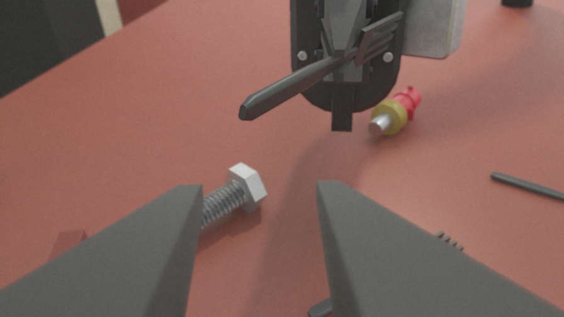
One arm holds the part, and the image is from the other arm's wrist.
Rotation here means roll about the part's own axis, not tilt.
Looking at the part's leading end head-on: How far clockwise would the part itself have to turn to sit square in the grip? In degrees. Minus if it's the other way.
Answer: -20
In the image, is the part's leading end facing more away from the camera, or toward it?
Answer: toward
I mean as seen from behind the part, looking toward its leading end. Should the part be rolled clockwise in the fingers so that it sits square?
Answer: yes
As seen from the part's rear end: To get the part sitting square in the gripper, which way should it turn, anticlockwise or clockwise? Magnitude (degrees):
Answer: 20° clockwise
